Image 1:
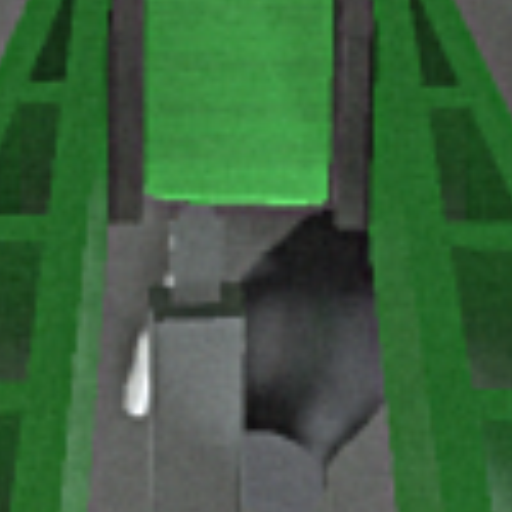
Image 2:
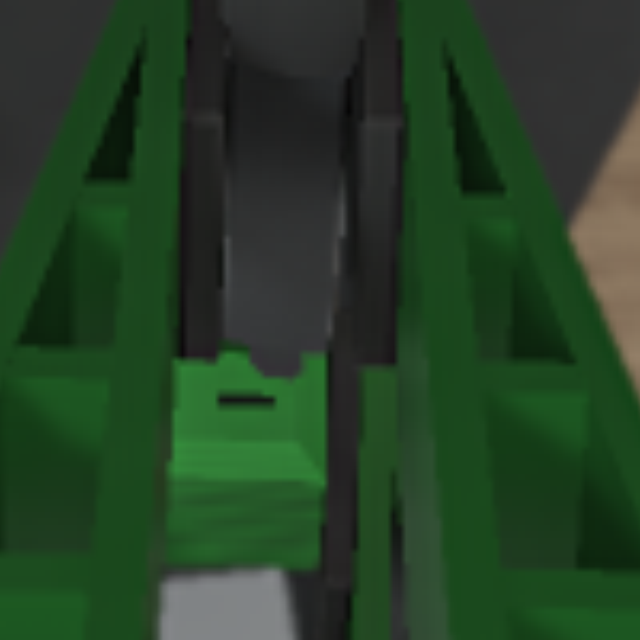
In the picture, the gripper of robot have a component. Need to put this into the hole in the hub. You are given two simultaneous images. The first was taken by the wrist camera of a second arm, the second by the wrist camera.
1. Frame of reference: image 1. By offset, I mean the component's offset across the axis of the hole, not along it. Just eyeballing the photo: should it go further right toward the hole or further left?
It should go further right.
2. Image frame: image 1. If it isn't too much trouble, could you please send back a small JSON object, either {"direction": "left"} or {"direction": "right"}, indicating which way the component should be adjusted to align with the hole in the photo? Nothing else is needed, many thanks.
{"direction": "right"}
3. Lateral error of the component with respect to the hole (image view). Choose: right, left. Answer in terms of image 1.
Left
